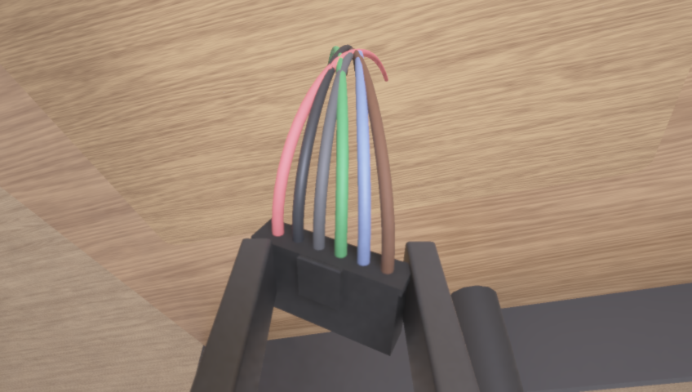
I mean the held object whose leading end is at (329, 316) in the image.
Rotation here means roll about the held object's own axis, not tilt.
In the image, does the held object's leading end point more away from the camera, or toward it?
away
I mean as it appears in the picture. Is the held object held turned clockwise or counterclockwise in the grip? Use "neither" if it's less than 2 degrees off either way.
clockwise
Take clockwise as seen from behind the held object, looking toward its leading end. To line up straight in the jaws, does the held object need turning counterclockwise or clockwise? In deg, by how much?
counterclockwise, 26 degrees
